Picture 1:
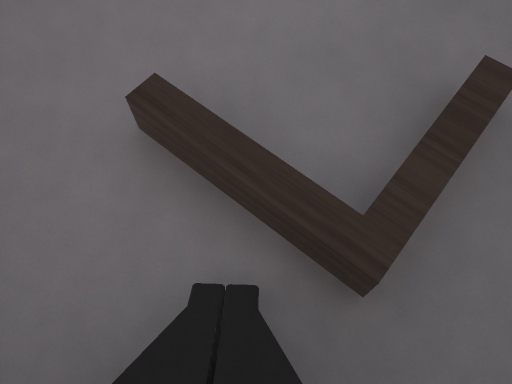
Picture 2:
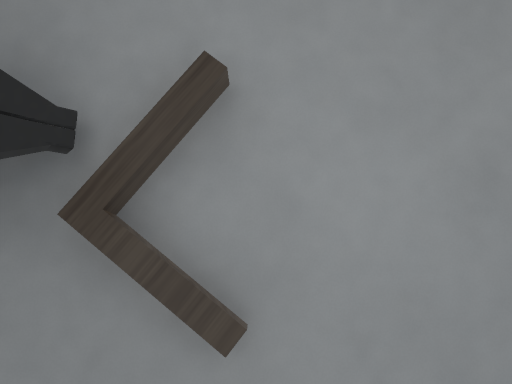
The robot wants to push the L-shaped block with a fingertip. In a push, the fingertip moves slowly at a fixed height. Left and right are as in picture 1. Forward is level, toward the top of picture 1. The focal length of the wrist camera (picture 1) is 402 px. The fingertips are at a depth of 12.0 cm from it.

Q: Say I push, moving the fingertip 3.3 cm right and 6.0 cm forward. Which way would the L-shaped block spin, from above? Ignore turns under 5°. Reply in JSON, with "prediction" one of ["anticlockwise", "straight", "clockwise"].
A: {"prediction": "clockwise"}

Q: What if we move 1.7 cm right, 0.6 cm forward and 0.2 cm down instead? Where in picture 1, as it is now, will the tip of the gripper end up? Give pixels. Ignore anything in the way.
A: [283, 282]

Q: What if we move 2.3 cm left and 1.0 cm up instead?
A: [140, 293]

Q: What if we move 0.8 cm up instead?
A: [224, 295]

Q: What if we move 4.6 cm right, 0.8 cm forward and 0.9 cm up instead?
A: [385, 266]
